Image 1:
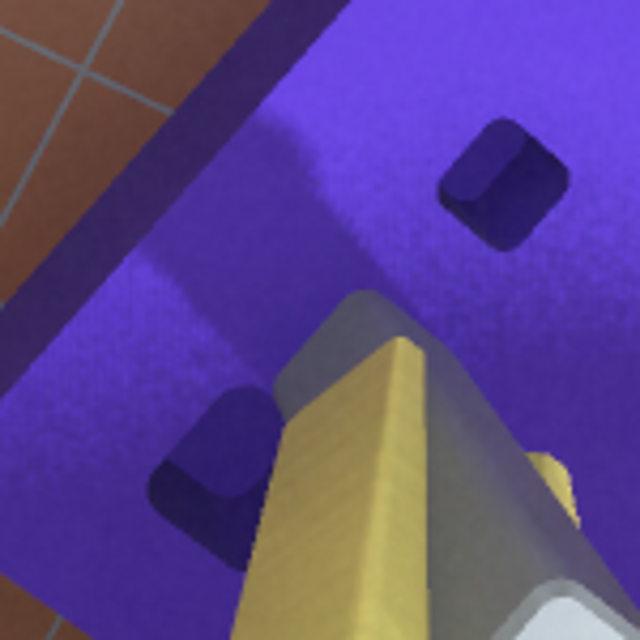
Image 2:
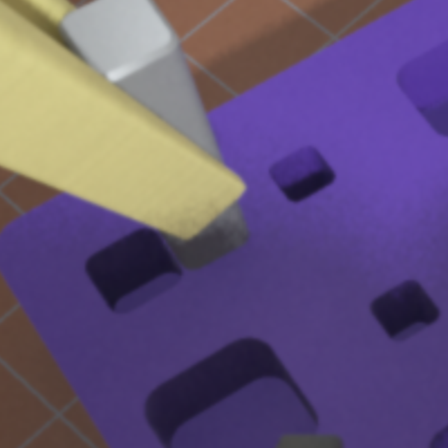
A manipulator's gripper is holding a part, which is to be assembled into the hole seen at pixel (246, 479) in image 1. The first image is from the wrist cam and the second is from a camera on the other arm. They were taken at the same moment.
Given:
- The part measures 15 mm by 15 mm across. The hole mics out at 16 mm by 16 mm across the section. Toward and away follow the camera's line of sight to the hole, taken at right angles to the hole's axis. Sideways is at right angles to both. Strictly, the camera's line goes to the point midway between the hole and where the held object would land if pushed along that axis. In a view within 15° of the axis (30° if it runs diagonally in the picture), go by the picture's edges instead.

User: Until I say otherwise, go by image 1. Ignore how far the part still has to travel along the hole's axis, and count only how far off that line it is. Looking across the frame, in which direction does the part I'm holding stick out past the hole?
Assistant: To the right.
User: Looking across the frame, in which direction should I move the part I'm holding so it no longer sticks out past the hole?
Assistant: To the left.
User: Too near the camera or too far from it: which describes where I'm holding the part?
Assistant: Too near the camera.
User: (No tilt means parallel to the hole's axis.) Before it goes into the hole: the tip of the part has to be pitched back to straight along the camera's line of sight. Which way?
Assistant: Away from the lens
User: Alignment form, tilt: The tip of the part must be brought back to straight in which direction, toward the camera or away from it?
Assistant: The tip must be brought back 2° away from the camera.
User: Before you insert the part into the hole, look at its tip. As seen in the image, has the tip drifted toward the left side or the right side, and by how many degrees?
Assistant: The left side, 3 degrees
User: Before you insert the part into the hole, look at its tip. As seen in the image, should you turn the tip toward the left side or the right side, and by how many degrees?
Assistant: The right side, 3 degrees
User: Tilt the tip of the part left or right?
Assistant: Right
